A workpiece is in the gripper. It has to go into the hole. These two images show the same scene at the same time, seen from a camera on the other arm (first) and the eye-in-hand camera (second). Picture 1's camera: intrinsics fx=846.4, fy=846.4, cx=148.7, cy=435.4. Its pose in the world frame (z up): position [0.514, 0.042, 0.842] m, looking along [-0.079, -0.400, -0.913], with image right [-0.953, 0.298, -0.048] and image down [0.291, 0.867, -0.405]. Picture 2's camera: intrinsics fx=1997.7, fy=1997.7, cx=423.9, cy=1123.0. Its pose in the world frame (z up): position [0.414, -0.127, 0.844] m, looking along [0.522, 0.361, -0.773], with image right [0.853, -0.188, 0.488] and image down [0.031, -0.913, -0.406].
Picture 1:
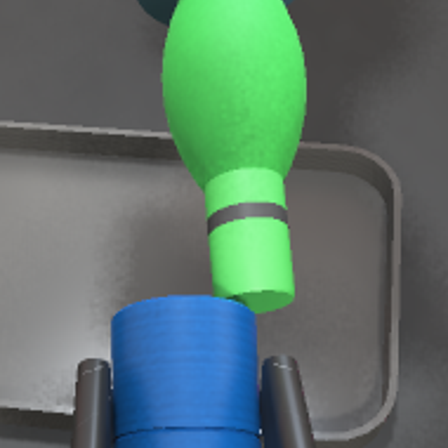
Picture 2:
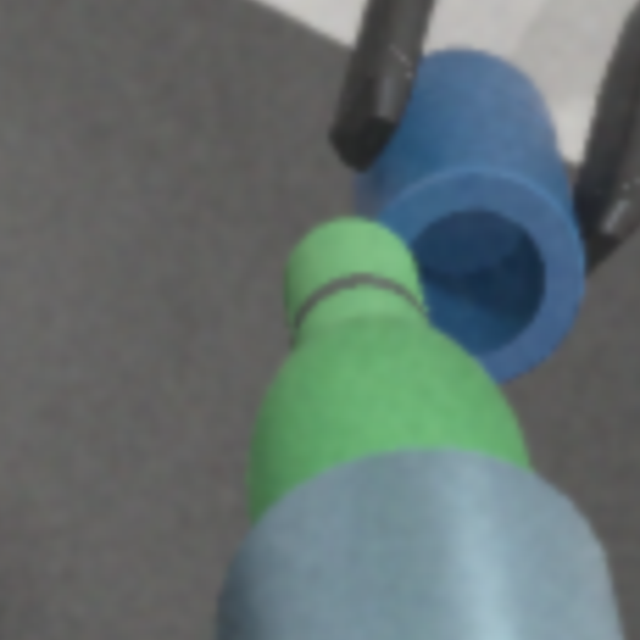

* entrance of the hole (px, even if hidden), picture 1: [183, 319]
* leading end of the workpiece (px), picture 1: [254, 302]
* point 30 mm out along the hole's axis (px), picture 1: [178, 97]
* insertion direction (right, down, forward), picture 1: [0.02, 0.98, -0.18]
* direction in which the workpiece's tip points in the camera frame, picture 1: [0.08, 0.99, -0.15]
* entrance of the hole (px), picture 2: [471, 284]
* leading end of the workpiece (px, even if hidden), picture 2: [349, 284]
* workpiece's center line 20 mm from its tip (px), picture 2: [374, 416]
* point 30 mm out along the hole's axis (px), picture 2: [498, 488]
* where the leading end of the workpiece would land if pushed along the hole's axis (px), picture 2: [348, 266]
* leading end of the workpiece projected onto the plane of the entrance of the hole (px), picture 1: [255, 325]
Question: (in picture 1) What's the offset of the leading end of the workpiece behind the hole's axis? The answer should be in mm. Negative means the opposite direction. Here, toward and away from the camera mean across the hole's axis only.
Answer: 3.7
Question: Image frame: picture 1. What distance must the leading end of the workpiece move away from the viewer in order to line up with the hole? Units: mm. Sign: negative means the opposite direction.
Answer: -3.7
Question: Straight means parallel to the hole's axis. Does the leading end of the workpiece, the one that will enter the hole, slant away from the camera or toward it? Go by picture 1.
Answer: away
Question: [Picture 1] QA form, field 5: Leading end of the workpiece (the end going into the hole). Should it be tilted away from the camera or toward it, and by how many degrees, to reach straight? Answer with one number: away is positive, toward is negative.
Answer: -2°
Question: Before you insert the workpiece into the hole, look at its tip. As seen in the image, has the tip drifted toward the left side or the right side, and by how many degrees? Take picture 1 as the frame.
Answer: The right side, 3 degrees
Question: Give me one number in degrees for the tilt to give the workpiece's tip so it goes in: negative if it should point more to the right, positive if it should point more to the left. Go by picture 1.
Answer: +3°
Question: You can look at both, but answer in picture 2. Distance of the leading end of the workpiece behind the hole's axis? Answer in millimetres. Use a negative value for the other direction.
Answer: -2.4
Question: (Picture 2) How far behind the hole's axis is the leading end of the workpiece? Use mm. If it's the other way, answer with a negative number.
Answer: -2.4
